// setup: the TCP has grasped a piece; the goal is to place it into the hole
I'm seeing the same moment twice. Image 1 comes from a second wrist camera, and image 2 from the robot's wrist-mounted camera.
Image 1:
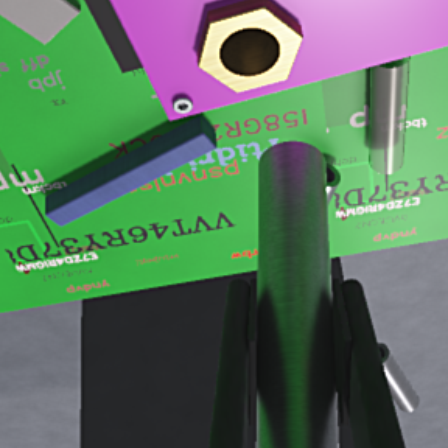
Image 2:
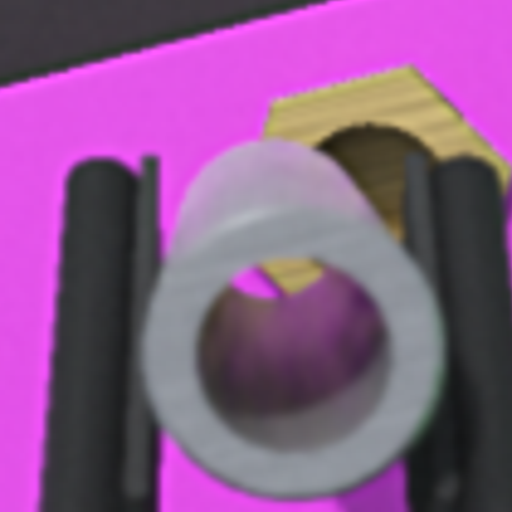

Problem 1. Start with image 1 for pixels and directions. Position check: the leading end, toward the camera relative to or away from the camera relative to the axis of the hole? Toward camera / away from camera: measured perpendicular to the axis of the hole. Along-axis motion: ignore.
Away
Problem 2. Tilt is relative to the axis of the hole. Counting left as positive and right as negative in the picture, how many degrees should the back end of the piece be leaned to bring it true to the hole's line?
-6°
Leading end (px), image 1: [292, 164]
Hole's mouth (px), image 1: [250, 52]
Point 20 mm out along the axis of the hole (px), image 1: [258, 111]
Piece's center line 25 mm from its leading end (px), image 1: [293, 256]
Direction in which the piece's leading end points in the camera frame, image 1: [0.00, -0.84, 0.54]
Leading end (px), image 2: [272, 235]
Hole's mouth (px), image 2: [371, 205]
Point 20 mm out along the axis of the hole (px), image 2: [359, 222]
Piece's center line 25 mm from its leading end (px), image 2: [277, 265]
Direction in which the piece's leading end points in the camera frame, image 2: [0.02, -0.11, 0.99]
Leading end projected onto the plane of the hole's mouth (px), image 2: [308, 202]
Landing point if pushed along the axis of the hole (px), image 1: [273, 51]
